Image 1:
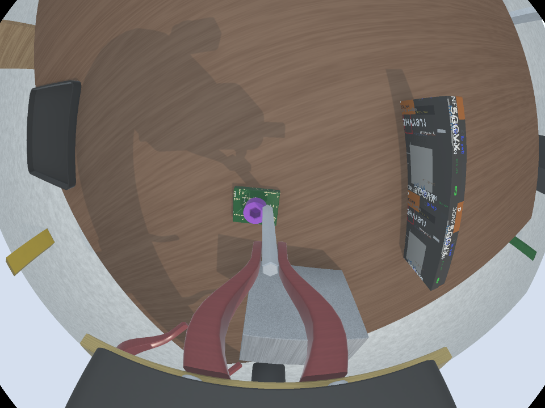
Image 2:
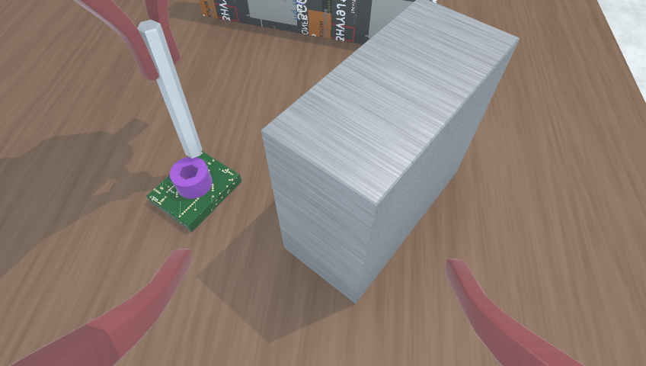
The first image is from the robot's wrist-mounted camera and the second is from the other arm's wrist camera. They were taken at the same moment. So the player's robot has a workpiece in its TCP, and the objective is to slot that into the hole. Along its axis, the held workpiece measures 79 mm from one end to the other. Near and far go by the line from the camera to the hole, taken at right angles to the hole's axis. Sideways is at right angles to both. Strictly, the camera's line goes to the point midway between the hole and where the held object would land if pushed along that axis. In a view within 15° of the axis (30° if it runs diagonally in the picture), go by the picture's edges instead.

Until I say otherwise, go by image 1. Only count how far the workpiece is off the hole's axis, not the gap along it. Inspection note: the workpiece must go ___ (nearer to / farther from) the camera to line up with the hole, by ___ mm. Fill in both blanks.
Farther from, 6 mm
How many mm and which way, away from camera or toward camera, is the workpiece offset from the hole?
6 mm toward the camera.
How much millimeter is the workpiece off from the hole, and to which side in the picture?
10 mm to the right
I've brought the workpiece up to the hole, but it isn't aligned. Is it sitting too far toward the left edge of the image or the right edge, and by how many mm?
The right edge, 10 mm
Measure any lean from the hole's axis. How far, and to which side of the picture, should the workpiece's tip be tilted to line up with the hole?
2.8° to the right
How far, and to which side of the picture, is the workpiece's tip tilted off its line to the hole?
2.8° to the left
